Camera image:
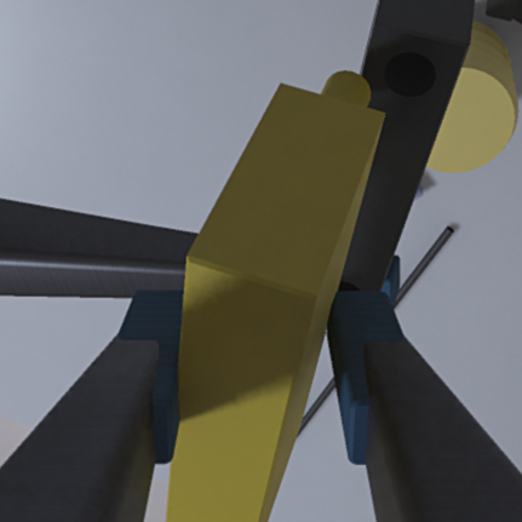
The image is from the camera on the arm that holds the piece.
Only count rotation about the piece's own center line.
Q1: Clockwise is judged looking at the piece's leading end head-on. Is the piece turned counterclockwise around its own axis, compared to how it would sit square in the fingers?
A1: yes
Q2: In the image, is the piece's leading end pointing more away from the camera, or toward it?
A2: away
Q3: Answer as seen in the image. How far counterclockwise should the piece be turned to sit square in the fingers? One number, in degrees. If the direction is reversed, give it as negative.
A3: +7
